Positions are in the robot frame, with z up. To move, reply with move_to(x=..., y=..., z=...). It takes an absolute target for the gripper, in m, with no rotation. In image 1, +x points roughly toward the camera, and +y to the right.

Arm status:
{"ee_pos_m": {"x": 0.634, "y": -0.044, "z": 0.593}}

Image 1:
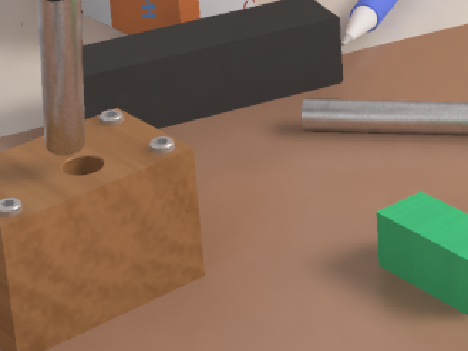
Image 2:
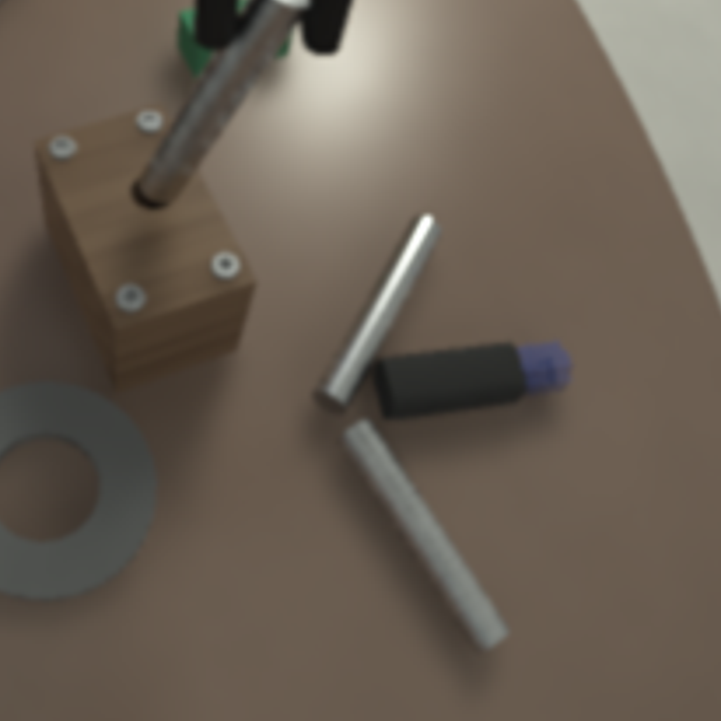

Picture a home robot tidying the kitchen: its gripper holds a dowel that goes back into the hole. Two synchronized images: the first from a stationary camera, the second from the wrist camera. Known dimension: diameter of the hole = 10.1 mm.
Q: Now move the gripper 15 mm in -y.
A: move_to(x=0.634, y=-0.059, z=0.593)
